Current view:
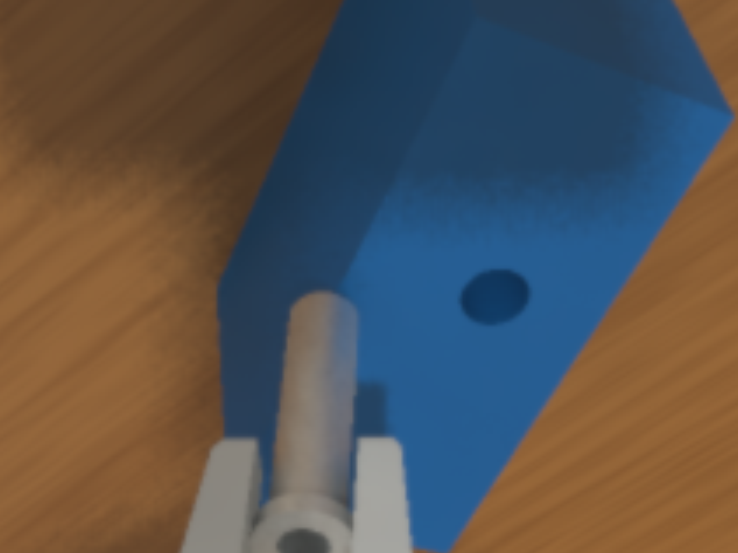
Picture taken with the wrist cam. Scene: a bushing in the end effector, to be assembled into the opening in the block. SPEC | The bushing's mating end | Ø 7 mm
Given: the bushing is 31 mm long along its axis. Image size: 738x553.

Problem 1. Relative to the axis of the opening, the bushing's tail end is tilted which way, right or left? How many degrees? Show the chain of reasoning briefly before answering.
Tip at (324, 319)
30 mm back along its center line: (305, 536)
If it were straight, that would be at (353, 533)
The difference has a component of 47.5 px left
At about 11.44 px/mm, that's 47.5 / 11.44 = 4.2 mm
Its tail end leans asin(4.2 / 30) = 8° that way, so its tip points right
=> 8 deg left

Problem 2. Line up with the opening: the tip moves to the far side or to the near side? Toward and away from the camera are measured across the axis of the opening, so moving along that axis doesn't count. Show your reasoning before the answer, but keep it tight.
Tip at (324, 319), opening at (495, 297)
Gap along the axis ≈ 1.5 mm
Pushed straight in, it lands at (323, 310)
Its miss has a component of 21.1 px to the near side
Scale that way ≈ 7.6 px/mm
Offset = 21.1 / 7.6 = 2.8 mm
=> far side

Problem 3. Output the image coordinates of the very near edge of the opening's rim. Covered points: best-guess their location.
(491, 269)

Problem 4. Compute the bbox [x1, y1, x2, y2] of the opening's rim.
[460, 269, 529, 324]

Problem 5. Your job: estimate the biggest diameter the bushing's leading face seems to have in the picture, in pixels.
69

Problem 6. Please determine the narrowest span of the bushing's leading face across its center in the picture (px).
53

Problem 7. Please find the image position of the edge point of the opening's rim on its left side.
(460, 304)

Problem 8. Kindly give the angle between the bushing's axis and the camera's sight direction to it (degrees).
39

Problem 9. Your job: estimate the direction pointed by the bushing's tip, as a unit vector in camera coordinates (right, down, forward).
[-0.02, -0.71, 0.70]

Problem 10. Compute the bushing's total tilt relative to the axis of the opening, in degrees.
8
